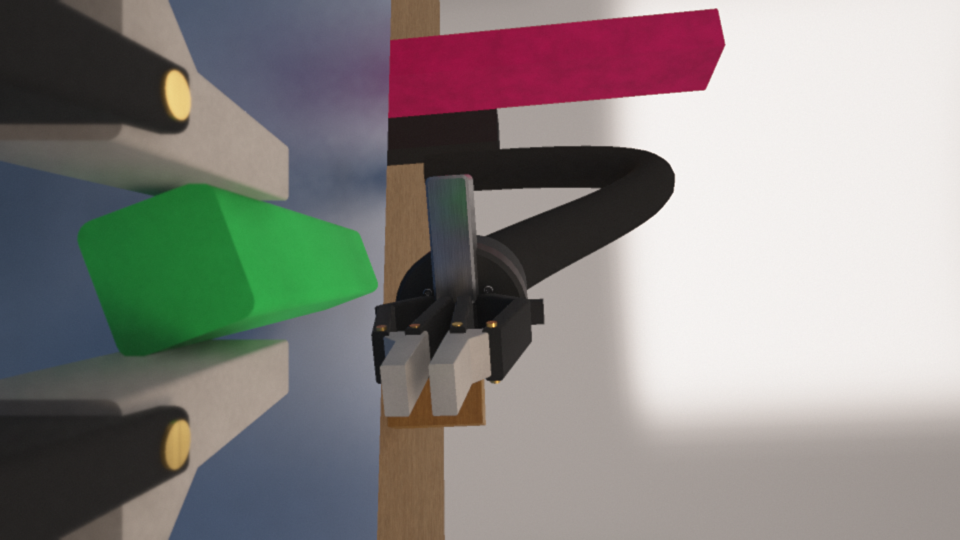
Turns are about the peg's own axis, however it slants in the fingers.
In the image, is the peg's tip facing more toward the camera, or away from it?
Away
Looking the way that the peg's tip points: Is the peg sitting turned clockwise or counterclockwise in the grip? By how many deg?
21° counterclockwise
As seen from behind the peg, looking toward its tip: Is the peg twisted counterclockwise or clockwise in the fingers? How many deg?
21° counterclockwise
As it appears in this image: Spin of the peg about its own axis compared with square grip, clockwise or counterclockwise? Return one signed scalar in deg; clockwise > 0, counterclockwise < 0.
-21
